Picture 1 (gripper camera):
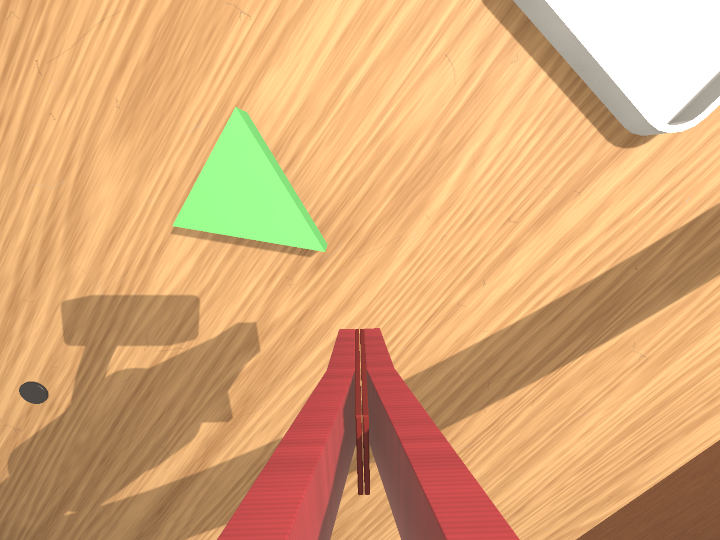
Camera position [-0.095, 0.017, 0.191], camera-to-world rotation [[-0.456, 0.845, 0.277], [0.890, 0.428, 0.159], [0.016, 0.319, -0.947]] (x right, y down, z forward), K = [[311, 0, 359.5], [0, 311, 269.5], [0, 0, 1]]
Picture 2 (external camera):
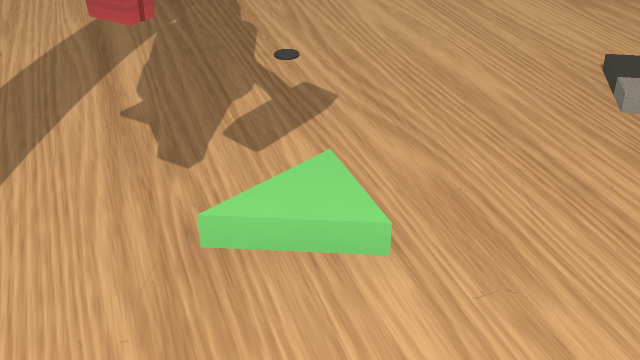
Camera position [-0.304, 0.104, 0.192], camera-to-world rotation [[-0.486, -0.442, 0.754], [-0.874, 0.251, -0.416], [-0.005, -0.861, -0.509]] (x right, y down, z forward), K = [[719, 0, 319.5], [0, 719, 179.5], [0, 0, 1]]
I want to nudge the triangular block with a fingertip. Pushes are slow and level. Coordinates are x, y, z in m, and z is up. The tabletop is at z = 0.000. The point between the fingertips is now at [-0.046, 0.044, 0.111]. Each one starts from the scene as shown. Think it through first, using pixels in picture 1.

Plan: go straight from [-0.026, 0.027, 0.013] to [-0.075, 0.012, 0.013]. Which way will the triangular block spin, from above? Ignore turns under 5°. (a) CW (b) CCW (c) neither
Center of mass: [250, 197]
Path: [317, 279] to [330, 194]
Looking along the push, its line passes 0.044 m right of the center of mass.
Pushing on the right turns it counterclockwise.
Answer: b

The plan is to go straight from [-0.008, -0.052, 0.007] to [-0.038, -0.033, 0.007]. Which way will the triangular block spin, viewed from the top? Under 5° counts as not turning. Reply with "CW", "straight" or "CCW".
Center of mass: [250, 197]
Path: [186, 244] to [234, 215]
Looking along the push, its line passes 0.004 m right of the center of mass.
The fingertip meets that side 51° from head-on, so it slides along it, and the force ends up left of the center of mass.
That turns it clockwise.
Answer: CW

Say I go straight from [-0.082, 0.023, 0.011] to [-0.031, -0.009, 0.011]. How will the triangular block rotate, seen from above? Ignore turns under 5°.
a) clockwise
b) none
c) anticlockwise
Center of mass: [250, 197]
Path: [352, 191] to [266, 246]
Looking along the push, its line passes 0.028 m left of the center of mass.
Pushing on the left turns it clockwise.
Answer: a

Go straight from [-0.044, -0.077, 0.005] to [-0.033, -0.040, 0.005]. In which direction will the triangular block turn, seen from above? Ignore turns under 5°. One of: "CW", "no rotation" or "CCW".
Center of mass: [250, 197]
Path: [164, 170] to [221, 217]
Looking along the push, its line passes 0.022 m right of the center of mass.
Pushing on the right turns it counterclockwise.
Answer: CCW

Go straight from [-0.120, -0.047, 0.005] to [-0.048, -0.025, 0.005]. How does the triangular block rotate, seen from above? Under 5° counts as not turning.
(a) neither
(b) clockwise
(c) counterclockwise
Center of mass: [250, 197]
Path: [264, 57] to [253, 206]
Looking along the push, its line passes 0.001 m left of the center of mass.
The fingertip meets that side 51° from head-on, so it slides along it, and the force ends up right of the center of mass.
That turns it counterclockwise.
Answer: c
